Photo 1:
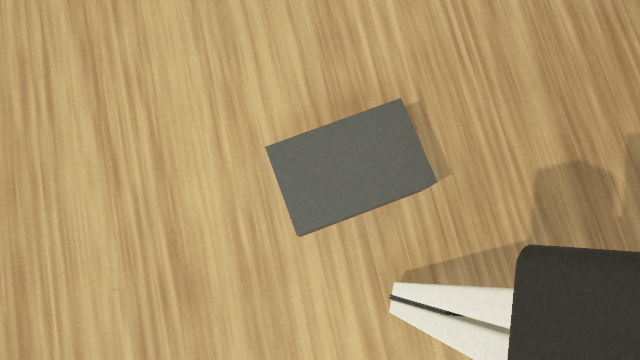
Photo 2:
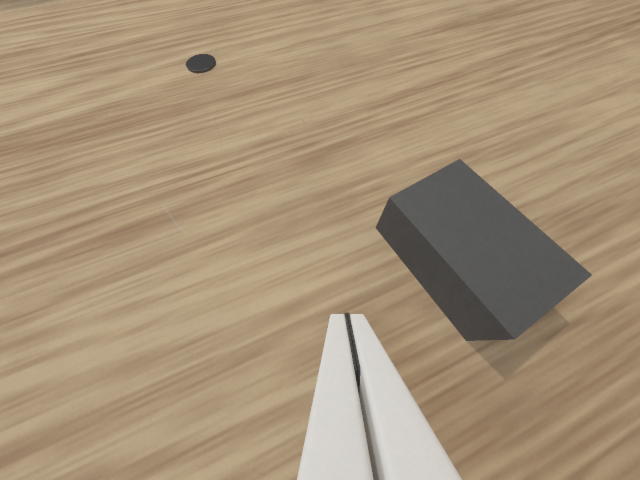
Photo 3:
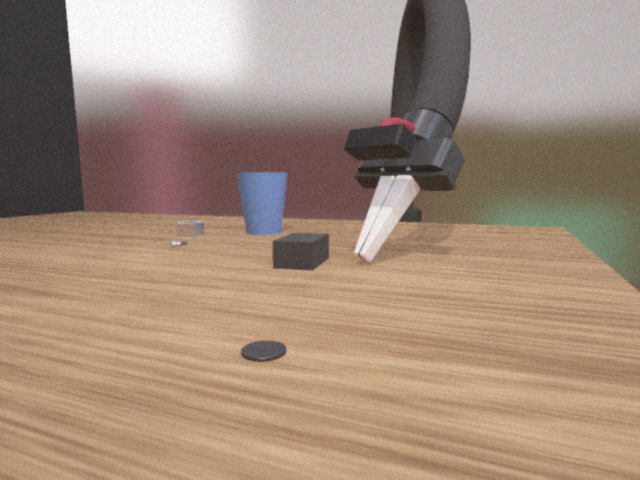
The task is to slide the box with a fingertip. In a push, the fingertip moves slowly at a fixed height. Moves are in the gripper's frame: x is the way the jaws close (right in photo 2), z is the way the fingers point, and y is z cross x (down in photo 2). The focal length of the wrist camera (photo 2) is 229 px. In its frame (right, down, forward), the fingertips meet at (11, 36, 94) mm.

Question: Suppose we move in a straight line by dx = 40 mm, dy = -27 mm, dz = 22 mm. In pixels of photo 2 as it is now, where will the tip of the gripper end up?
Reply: (428, 248)

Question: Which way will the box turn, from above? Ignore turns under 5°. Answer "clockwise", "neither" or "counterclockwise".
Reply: clockwise

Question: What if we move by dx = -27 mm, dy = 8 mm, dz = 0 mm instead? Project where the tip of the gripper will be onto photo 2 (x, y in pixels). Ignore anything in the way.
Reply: (280, 344)

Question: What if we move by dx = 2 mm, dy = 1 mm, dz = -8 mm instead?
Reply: (354, 341)

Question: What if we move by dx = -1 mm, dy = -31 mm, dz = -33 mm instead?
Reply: (360, 301)

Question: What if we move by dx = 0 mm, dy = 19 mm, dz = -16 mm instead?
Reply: (349, 400)
